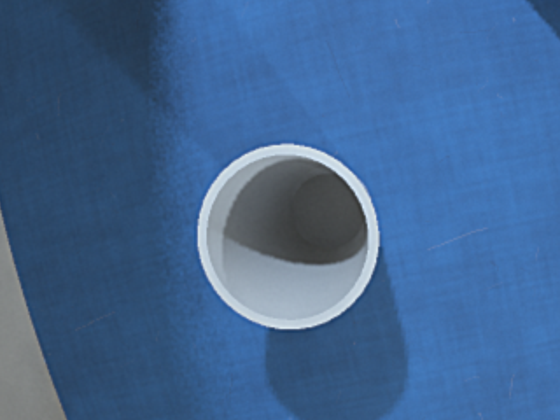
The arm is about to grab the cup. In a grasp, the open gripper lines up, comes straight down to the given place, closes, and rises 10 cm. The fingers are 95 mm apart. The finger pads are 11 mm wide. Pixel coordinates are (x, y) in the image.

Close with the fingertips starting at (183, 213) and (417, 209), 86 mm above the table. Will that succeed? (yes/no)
yes
